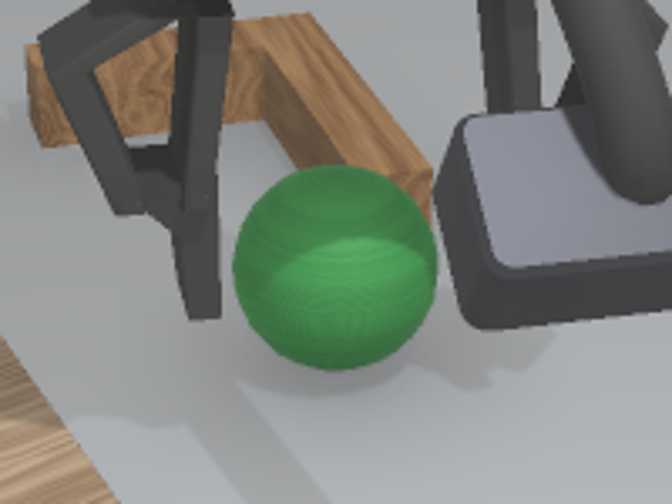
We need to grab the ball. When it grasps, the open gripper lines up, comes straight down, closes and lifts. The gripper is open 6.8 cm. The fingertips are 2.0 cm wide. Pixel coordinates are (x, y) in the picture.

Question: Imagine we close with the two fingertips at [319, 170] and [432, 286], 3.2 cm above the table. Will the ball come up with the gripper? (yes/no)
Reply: yes
